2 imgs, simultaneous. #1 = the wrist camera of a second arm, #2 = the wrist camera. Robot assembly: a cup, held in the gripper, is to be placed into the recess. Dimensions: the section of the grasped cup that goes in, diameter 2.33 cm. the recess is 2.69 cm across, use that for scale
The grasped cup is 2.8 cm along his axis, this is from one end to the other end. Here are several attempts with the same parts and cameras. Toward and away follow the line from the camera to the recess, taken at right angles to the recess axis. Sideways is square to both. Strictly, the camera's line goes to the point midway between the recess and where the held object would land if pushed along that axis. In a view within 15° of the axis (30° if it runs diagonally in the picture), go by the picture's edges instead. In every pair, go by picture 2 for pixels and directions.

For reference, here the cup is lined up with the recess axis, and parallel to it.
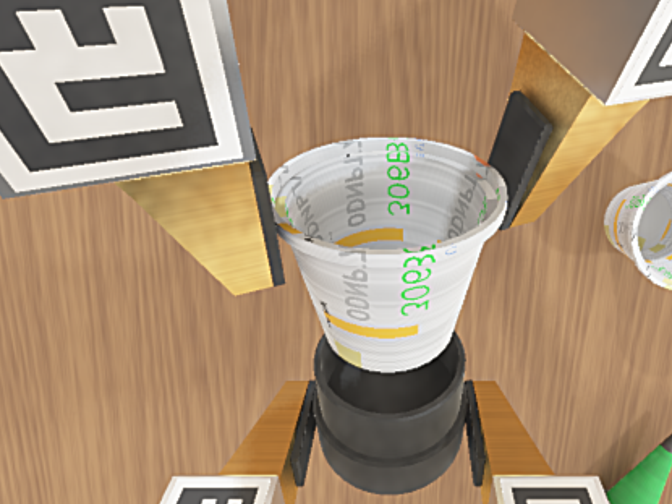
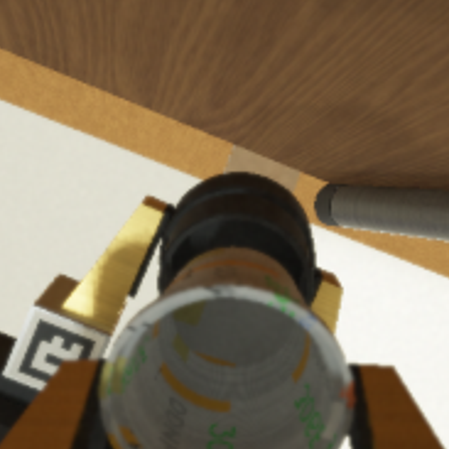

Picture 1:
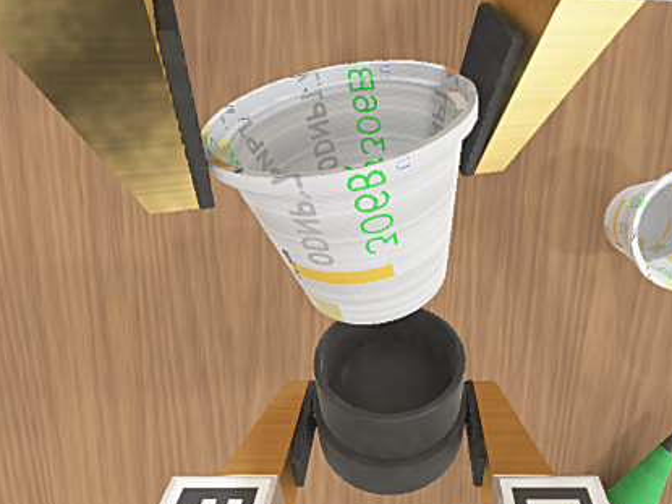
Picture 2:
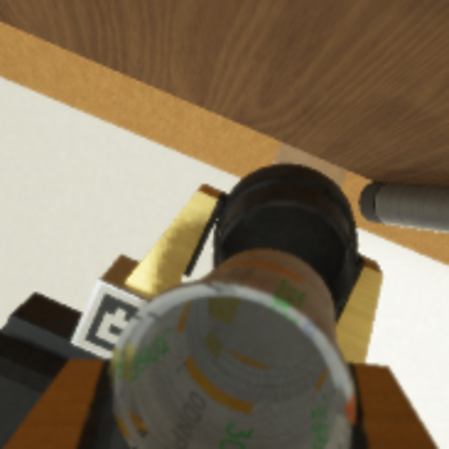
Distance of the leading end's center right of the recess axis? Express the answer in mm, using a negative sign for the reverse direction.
-2.0
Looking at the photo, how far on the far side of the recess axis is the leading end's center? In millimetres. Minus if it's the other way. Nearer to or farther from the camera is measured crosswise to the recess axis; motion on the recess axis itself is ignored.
-0.4
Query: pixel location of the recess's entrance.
[283, 268]
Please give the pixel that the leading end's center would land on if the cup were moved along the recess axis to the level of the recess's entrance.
[273, 265]

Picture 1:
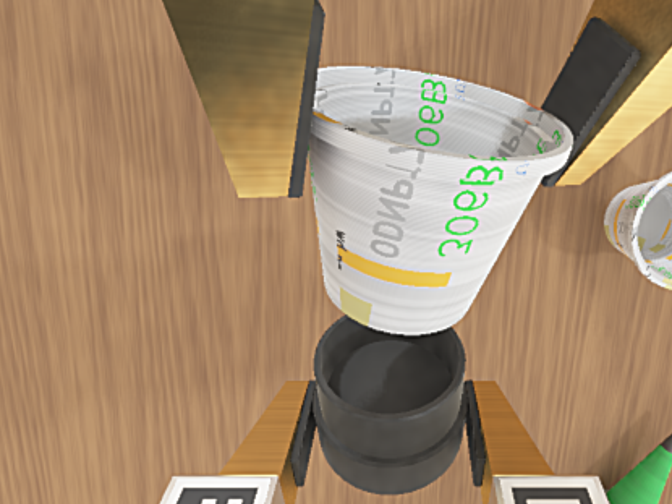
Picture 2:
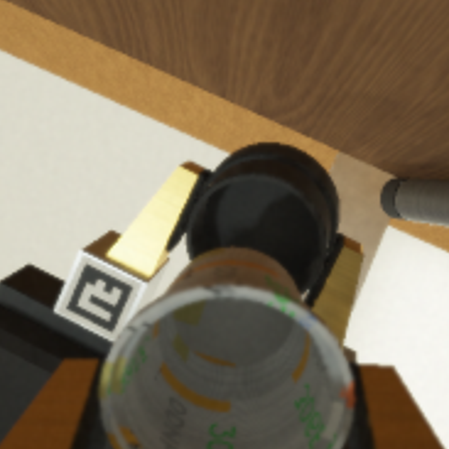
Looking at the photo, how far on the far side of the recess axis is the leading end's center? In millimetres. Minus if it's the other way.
4.1
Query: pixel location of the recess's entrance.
[254, 242]
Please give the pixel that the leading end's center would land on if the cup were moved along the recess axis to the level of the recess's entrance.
[254, 263]

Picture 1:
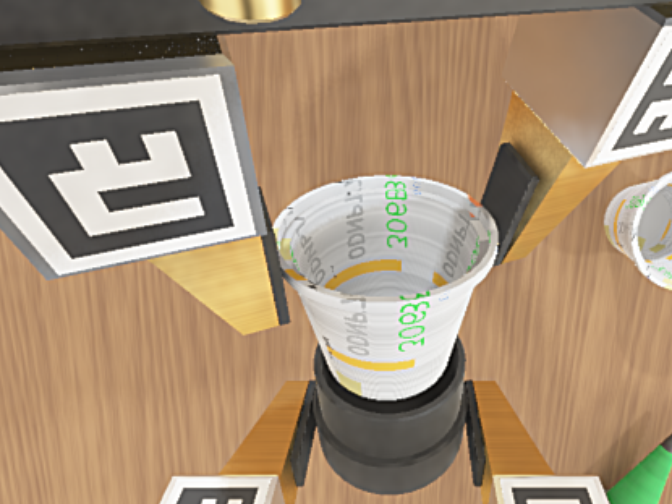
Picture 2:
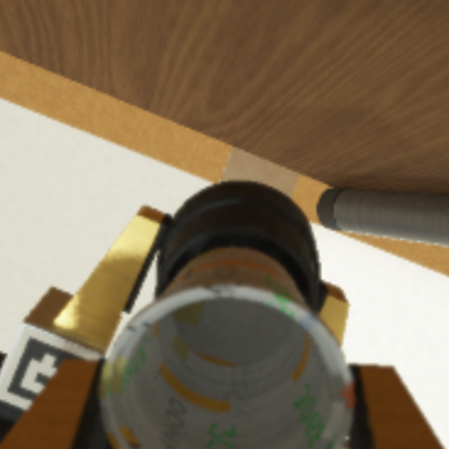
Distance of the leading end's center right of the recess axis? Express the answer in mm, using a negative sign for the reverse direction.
-0.4
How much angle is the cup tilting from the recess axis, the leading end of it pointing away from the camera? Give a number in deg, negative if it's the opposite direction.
0
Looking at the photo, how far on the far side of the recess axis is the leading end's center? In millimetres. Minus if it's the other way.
0.1
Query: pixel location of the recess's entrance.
[236, 304]
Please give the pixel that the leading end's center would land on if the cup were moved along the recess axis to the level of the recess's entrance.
[234, 304]

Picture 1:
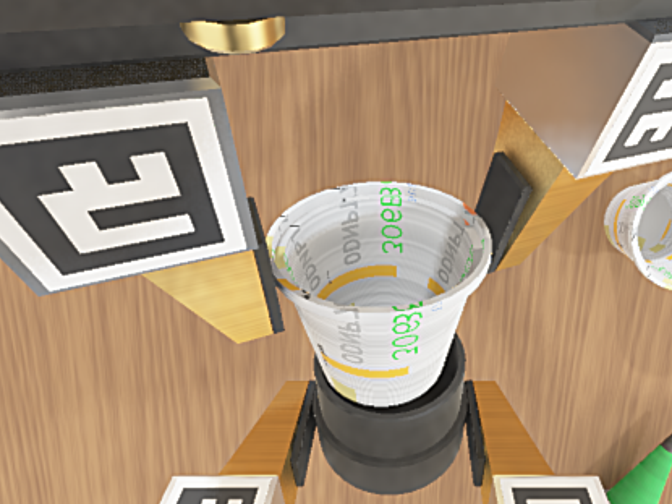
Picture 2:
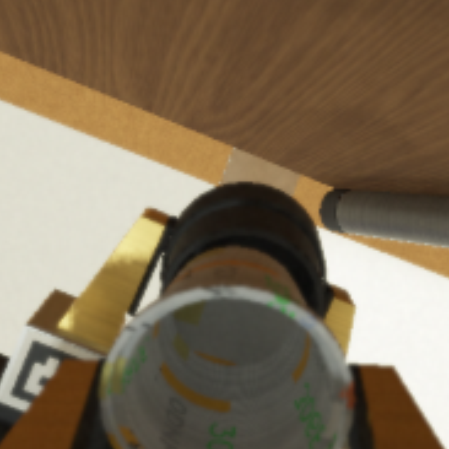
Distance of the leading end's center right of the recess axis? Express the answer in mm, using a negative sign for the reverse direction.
-1.4
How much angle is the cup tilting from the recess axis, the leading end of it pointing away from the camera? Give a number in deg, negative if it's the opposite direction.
0
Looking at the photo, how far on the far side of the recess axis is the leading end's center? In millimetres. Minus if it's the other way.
0.1
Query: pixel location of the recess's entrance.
[242, 307]
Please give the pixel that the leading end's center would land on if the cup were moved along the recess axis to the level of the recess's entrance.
[234, 307]

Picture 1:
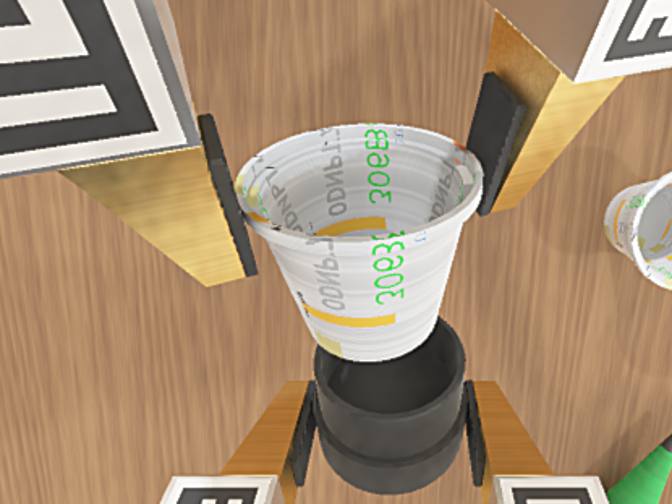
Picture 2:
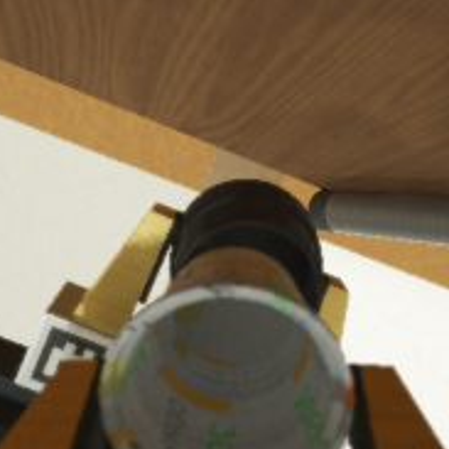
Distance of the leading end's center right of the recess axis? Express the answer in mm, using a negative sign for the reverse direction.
-2.5
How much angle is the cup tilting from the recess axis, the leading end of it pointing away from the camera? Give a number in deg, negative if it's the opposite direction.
-1
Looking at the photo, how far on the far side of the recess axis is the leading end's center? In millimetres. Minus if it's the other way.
-1.8
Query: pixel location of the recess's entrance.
[247, 292]
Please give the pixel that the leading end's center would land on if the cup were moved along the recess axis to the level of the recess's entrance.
[234, 283]
